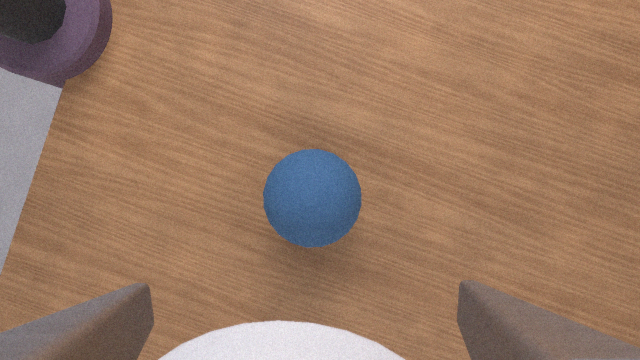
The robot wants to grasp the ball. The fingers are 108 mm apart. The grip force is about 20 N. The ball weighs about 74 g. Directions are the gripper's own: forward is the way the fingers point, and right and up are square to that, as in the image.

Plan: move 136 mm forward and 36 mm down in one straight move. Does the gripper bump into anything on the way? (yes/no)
no

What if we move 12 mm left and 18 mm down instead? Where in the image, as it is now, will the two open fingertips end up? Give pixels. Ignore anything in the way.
[126, 347] and [422, 346]
